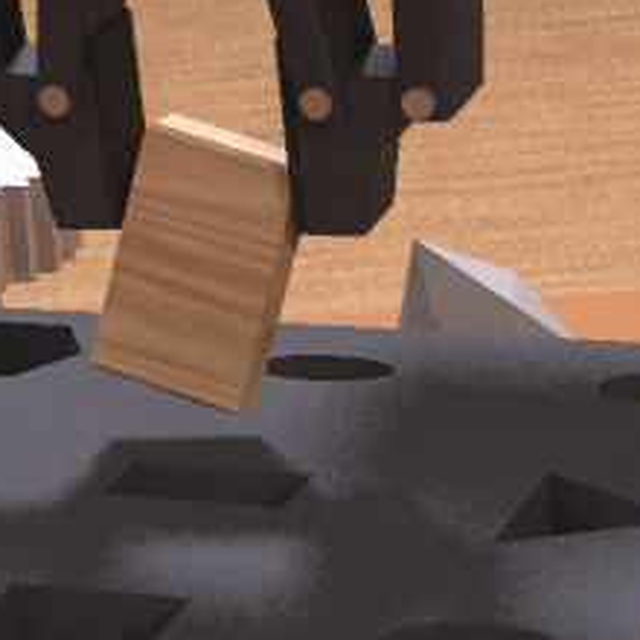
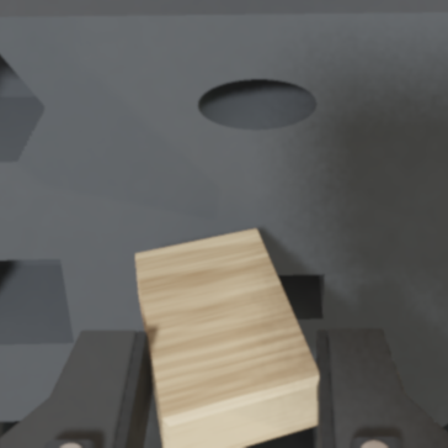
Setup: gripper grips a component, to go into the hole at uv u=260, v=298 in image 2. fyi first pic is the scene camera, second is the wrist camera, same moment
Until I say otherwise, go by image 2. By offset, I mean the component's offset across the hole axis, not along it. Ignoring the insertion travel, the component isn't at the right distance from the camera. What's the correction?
Move it farther from the camera.
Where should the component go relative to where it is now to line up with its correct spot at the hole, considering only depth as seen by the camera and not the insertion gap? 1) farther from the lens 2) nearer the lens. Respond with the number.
1
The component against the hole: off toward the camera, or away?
toward the camera
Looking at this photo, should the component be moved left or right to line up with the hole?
It should be moved right.
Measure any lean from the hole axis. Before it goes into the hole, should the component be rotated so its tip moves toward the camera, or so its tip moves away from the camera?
It should be rotated so its tip moves toward the camera.
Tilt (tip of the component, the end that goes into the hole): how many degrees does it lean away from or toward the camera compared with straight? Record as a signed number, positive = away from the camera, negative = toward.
8°
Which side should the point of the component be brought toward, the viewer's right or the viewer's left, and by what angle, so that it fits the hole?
The viewer's right, 15°
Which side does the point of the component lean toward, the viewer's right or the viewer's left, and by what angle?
The viewer's left, 15°
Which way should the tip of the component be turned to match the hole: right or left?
Right
